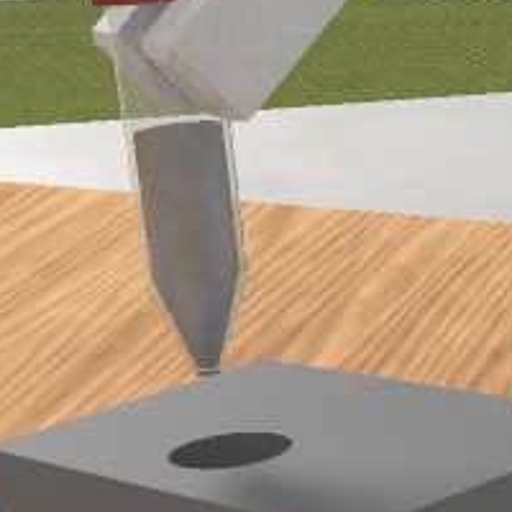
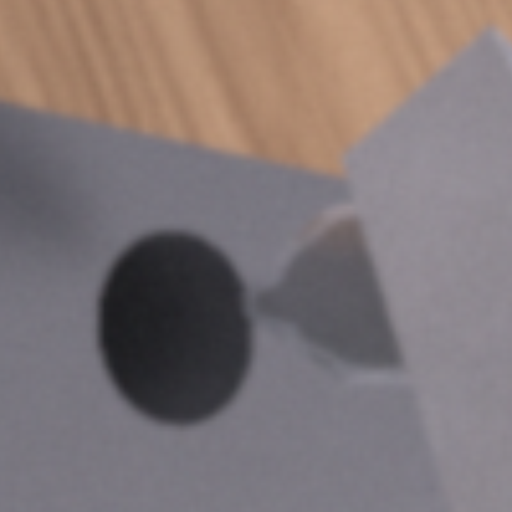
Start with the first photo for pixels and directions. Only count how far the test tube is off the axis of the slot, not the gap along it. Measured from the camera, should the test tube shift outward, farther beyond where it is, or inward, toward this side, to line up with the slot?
Outward
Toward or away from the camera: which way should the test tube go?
Away from the camera
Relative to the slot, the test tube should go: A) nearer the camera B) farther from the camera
B
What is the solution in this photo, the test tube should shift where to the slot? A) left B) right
B
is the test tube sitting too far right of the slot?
no
